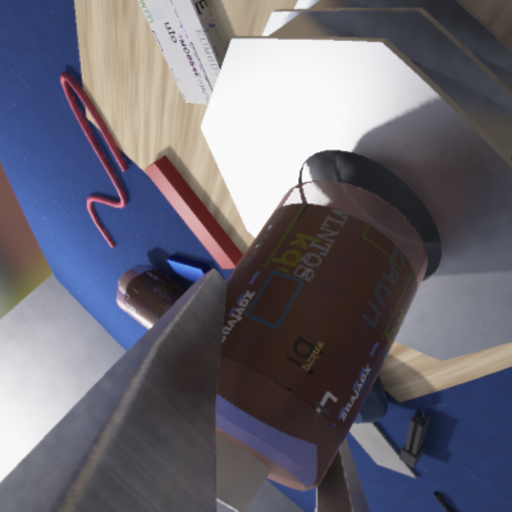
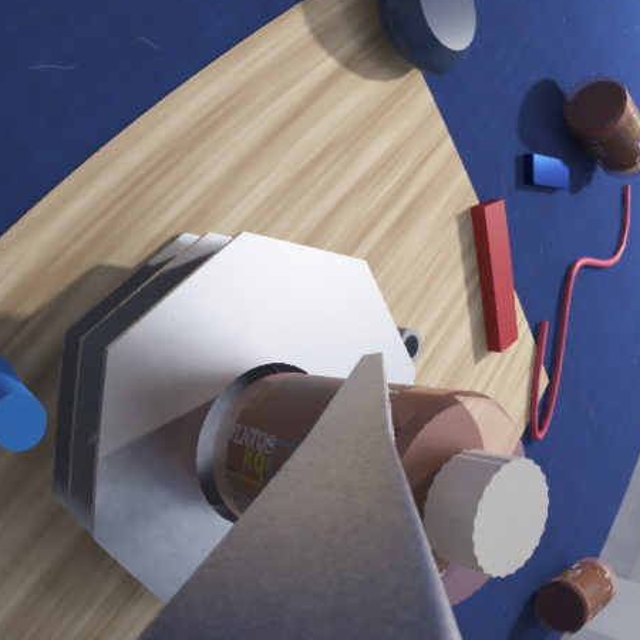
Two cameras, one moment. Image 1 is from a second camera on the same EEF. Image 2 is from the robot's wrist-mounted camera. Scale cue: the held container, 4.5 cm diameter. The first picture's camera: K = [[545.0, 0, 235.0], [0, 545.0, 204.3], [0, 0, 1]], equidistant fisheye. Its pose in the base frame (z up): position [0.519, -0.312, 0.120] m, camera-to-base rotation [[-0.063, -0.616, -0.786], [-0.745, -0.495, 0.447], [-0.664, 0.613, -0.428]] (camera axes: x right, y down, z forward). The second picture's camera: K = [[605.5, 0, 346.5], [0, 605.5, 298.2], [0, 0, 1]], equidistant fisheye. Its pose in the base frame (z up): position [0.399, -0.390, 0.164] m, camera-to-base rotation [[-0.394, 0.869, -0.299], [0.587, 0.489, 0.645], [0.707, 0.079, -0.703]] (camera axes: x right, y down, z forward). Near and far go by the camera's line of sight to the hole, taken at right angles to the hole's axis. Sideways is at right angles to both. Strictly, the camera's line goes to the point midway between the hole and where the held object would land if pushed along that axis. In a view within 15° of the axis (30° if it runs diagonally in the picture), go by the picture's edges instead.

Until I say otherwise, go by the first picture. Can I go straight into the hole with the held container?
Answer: Not yet. Tilt the held container's tail end 10° to the left, pivoting on its leading end. Then push it straight in.
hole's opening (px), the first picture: [366, 221]
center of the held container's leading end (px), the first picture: [354, 233]
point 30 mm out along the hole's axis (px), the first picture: [301, 293]
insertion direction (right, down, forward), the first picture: [0.66, -0.61, 0.43]
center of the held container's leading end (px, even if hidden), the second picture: [282, 451]
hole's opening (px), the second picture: [269, 446]
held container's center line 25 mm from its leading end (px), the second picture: [335, 468]
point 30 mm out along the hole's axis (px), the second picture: [343, 476]
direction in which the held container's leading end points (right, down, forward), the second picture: [-0.60, 0.04, 0.80]
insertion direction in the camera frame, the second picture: [-0.71, -0.08, 0.70]
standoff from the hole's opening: 6 mm
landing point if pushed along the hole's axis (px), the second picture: [270, 446]
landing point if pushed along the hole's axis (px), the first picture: [365, 221]
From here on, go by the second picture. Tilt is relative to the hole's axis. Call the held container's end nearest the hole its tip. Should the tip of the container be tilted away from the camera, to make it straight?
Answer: No
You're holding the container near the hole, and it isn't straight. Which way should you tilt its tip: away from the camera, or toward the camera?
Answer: toward
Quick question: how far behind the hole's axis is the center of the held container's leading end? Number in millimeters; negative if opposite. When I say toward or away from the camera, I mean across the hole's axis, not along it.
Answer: 0
